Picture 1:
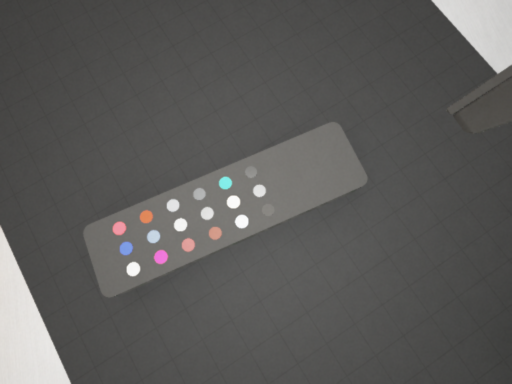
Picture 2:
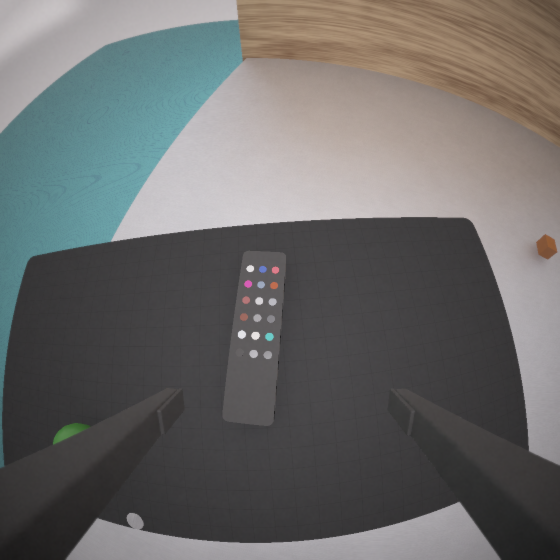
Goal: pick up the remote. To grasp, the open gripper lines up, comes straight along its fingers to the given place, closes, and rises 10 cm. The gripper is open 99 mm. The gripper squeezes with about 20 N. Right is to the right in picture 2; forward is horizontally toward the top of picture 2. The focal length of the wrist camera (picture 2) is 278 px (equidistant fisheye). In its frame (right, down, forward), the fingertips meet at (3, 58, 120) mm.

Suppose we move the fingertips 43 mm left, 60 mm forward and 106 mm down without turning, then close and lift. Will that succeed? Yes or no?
Yes

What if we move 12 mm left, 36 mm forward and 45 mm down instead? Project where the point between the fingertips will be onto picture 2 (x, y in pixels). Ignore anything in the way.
(267, 348)

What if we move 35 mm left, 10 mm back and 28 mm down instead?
(224, 419)
